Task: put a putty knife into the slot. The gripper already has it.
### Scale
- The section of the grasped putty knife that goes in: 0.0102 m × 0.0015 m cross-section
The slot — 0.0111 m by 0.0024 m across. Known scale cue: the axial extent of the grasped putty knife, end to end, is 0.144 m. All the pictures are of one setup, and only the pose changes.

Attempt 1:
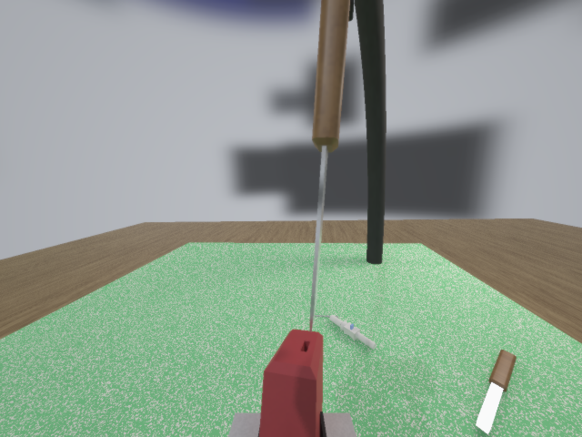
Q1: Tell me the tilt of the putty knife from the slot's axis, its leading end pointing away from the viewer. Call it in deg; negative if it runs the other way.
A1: 19
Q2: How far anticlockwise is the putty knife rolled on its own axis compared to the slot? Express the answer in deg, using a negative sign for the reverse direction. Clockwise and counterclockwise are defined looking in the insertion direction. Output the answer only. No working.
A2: -1
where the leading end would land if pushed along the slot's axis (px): (311, 349)

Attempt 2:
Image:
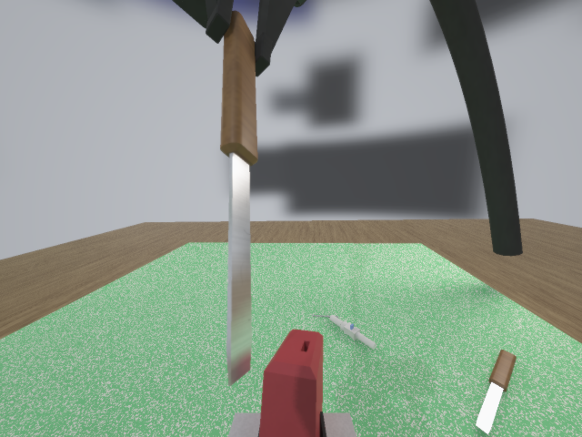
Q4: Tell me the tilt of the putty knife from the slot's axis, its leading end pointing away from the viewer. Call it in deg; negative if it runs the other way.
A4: -3
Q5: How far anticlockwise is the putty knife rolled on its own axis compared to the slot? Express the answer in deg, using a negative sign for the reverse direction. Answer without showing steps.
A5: -11
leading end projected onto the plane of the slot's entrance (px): (239, 382)

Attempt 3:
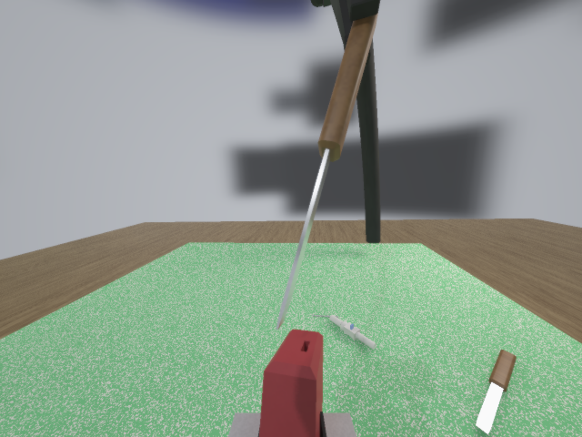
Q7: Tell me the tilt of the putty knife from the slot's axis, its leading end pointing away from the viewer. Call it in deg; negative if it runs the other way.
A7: 6
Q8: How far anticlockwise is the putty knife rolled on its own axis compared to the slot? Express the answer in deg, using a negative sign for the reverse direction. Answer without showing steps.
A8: 0
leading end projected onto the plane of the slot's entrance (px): (278, 355)

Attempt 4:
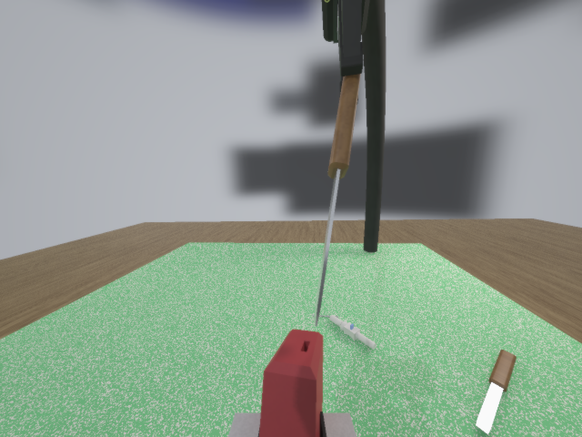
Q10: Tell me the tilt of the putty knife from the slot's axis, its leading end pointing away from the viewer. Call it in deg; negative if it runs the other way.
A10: -3
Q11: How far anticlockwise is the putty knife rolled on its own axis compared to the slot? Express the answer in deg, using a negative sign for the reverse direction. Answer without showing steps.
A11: 9
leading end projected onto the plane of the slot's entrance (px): (314, 347)

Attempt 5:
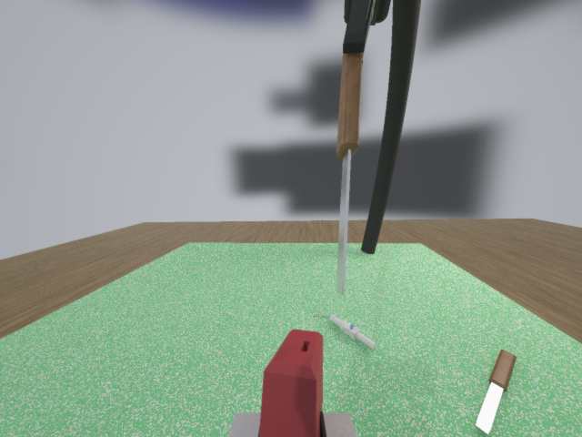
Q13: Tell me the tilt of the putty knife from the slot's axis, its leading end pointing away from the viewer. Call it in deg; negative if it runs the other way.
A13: 0
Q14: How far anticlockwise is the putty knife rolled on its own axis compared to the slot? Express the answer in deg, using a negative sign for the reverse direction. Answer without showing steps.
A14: 13
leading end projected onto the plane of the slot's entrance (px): (340, 343)

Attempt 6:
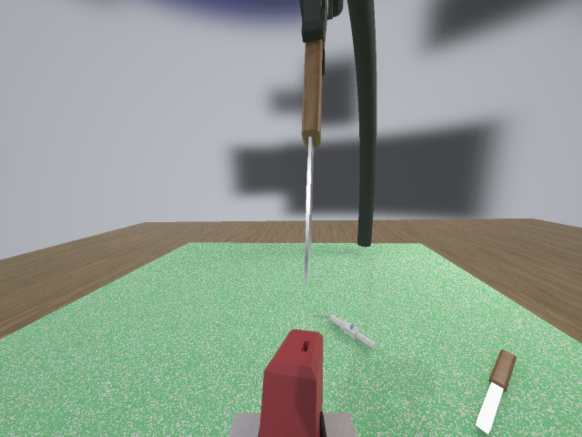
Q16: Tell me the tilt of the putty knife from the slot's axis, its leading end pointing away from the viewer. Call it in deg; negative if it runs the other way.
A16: 0
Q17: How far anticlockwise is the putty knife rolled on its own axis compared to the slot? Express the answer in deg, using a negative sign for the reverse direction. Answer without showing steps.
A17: 0
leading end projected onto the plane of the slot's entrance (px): (305, 345)

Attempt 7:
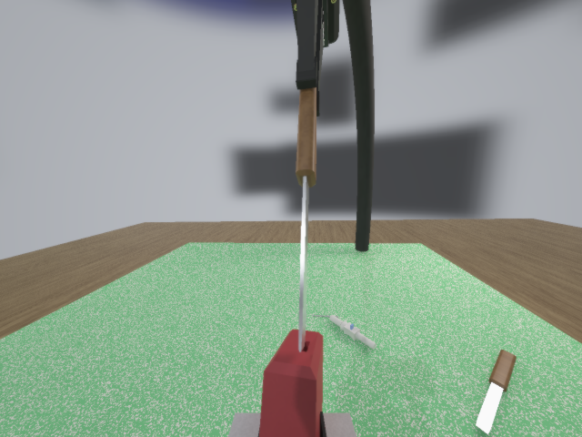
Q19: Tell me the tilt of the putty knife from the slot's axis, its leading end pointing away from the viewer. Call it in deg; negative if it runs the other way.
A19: -9
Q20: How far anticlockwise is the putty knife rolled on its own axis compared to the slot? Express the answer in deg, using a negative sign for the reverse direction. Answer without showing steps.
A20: 0
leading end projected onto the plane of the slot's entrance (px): (301, 358)

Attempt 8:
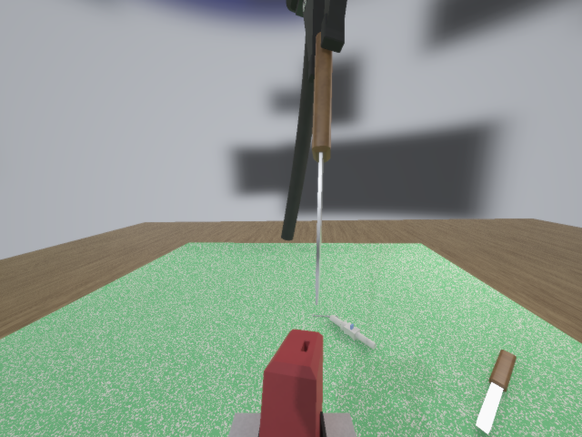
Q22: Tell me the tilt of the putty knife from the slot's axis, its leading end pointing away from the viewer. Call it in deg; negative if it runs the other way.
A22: 2
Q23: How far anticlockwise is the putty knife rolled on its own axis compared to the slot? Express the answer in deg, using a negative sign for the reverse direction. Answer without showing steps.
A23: 0
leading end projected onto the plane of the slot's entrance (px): (316, 343)
